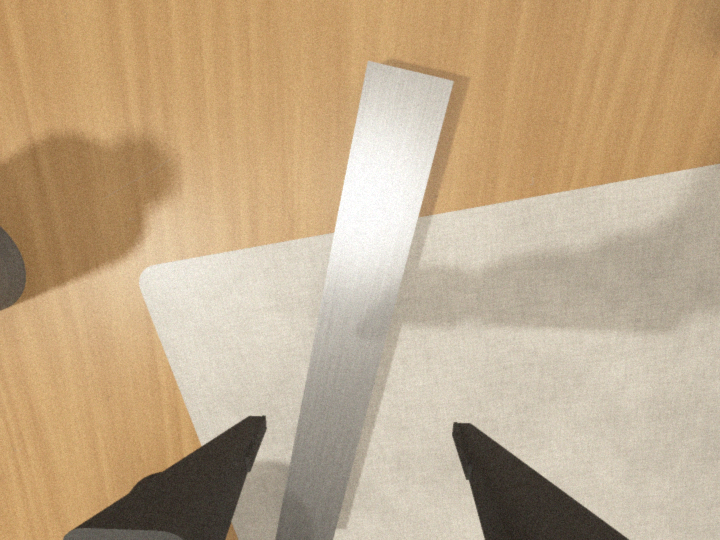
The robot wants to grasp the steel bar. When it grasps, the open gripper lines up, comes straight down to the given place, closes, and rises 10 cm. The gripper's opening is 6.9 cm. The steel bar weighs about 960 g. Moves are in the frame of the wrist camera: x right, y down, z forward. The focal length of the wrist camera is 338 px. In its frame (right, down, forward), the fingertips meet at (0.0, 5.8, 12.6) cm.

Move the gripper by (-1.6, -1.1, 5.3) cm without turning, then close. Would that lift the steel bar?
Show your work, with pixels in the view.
Open fingertips: (264, 356) and (395, 360)
Their height above the table: 1.0 cm
Way in: clear.
The fingers overlap it by 0.3 cm from their tips.
Width at the pads: 3.7 cm
Once gripped, the pads press on it about 10° from head-on.
Weight: about 960 g
Center of mass: (345, 354), 0.1 cm horizontally from the middle of where it's gripped
The pads can hold that.
Answer: Yes.
